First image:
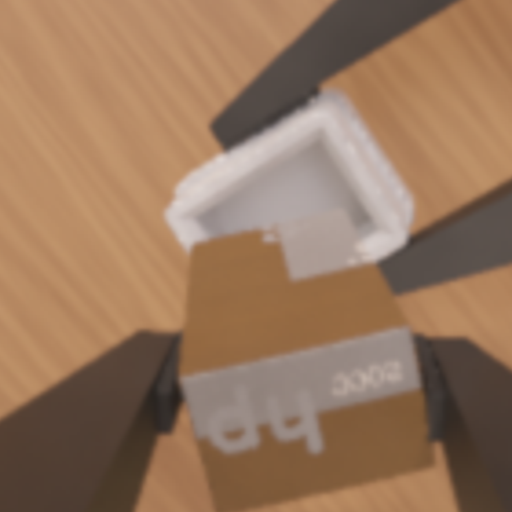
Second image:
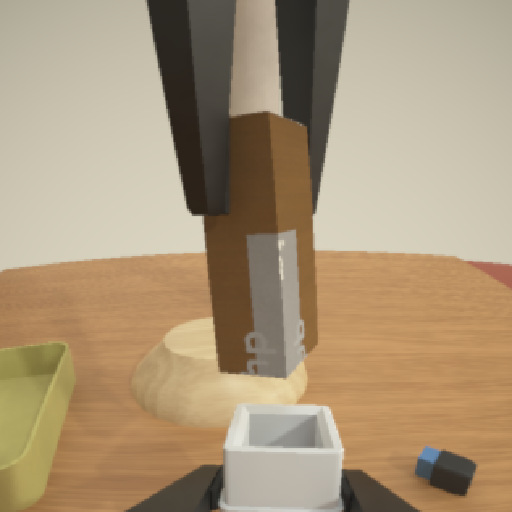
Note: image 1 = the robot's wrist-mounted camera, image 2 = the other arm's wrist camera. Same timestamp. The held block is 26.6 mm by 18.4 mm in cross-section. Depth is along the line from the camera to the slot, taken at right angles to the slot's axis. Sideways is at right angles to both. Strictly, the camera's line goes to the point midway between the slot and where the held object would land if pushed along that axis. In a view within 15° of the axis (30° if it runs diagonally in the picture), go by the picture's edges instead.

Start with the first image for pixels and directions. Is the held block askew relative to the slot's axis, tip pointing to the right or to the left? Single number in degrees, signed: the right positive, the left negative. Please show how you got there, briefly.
Tip at (278, 275)
50 mm back along its center line: (303, 386)
If it were straight, that would be at (232, 394)
The difference has a component of 61.9 px to the right
At about 7.96 px/mm, that's 61.9 / 7.96 = 7.8 mm
Its back end leans asin(7.8 / 50) = 9° that way, so its tip points to the left
Answer: -9
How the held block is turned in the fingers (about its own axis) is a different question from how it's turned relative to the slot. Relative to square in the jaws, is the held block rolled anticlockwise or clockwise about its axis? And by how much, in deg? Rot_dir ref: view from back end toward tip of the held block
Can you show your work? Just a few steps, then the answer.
Across its tip, its midline runs from (203, 292) to (353, 258)
Square in the fingers, that would run from (201, 275) to (355, 274)
So it's rolled about 13° anticlockwise
Answer: Anticlockwise, 13 deg
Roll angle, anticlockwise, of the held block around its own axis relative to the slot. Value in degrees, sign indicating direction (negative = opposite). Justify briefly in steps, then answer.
Across its tip, its midline runs from (203, 292) to (353, 258)
Matched to the slot, that would run from (215, 316) to (343, 233)
So it's rolled about 21° clockwise
Answer: -21
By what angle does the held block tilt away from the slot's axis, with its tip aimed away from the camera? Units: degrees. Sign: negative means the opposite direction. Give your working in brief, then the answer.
Tip at (278, 275)
50 mm back along its center line: (303, 386)
If it were straight, that would be at (232, 394)
The difference has a component of 31.1 px nearer to the camera
At about 7.18 px/mm, that's 31.1 / 7.18 = 4.3 mm
Its back end leans asin(4.3 / 50) = 5° that way, so its tip points further from the camera
Answer: +5
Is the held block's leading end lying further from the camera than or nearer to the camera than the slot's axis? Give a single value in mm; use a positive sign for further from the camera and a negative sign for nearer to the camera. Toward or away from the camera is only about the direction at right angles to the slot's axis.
+3.0
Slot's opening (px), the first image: (284, 226)
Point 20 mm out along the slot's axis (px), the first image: (271, 257)
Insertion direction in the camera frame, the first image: [0.14, -0.19, 0.97]
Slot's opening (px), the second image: (283, 424)
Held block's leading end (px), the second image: (271, 357)
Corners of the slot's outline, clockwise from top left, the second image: (249, 407), (316, 409), (325, 445), (241, 442)
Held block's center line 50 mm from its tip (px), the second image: (258, 169)
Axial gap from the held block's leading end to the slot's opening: 18.8 mm
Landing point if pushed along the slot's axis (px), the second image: (270, 422)
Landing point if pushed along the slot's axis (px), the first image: (290, 245)
